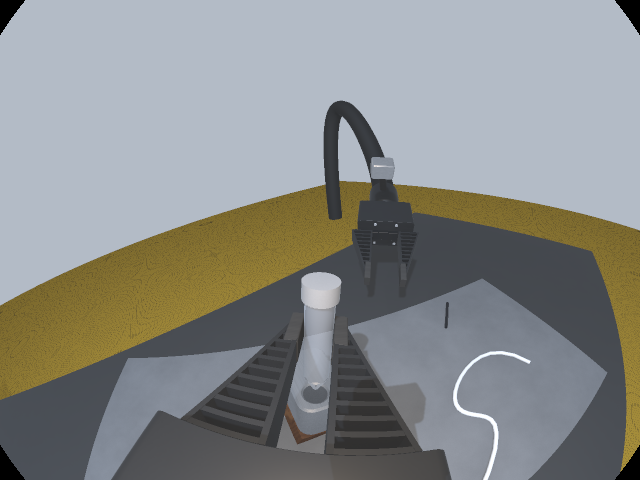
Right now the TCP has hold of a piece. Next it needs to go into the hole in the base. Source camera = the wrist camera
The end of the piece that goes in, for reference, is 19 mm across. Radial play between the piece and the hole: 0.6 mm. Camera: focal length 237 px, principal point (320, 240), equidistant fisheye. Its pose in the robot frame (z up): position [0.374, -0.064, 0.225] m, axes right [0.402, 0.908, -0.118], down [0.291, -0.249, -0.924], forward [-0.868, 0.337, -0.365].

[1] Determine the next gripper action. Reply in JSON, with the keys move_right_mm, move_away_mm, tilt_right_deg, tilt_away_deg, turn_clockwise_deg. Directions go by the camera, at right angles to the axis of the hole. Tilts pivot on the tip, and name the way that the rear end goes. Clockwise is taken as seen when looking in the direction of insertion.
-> {"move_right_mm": 0.0, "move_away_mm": -0.3, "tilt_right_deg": 0, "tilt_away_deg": 0, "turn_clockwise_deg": 0}

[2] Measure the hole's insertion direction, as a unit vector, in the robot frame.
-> [0.00, -0.18, -0.98]

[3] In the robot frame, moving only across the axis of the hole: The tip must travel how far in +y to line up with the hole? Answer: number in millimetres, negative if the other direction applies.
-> -0.2
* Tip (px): (315, 387)
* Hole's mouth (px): (315, 392)
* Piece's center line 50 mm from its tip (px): (318, 344)
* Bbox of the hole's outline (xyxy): [302, 383, 327, 402]
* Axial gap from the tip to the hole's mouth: 7.4 mm
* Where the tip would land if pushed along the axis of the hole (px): (315, 392)
